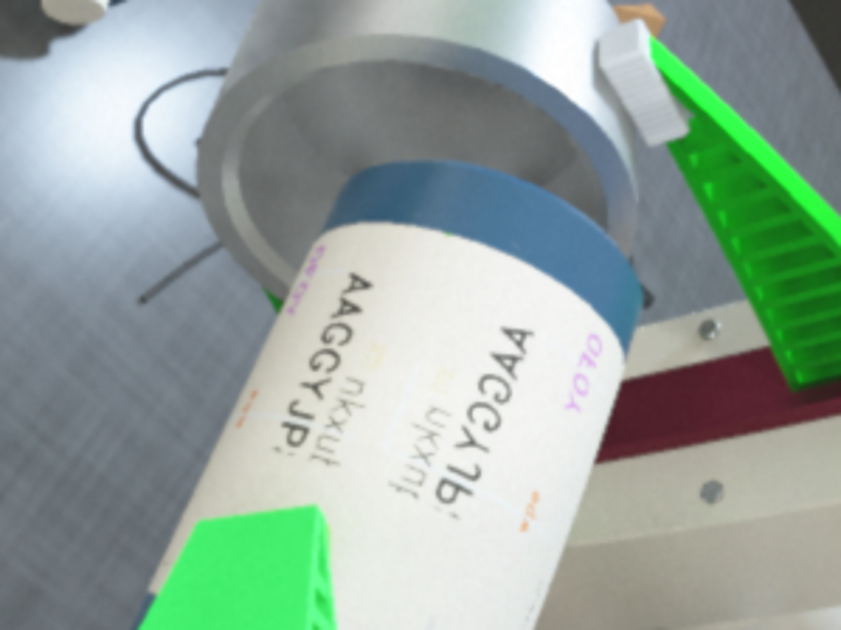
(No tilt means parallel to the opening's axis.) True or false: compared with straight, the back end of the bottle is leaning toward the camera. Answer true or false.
false
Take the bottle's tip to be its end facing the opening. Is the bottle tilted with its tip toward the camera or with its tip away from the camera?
It's tilted 13.8° with its tip toward the camera.
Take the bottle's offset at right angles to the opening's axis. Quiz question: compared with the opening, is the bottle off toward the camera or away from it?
Toward it
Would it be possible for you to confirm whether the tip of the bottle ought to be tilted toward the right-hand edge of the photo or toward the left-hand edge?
It ought to be tilted toward the left-hand edge.
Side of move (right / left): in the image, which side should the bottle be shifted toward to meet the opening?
Left
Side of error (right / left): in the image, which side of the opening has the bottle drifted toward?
Right
